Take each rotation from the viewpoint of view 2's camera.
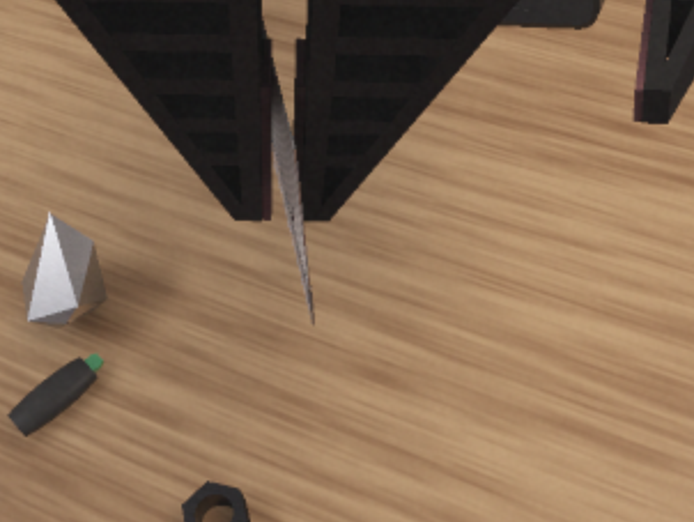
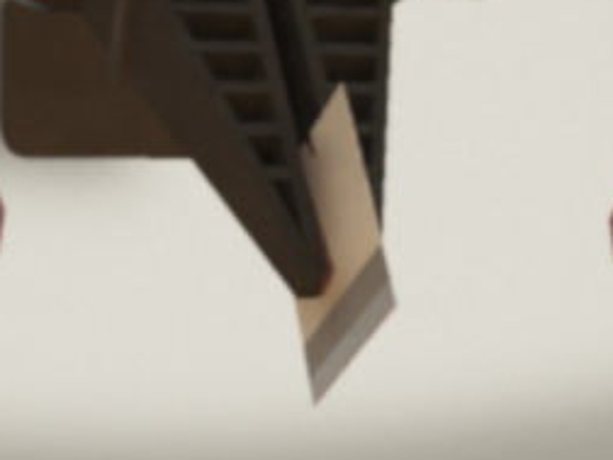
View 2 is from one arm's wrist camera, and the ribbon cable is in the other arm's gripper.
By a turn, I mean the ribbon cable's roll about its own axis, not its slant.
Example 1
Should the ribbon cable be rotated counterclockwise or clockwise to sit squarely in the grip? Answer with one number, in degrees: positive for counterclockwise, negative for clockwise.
12.0
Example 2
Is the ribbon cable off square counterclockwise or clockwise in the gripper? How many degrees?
Clockwise, 12.0°
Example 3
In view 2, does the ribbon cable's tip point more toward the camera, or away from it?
Toward
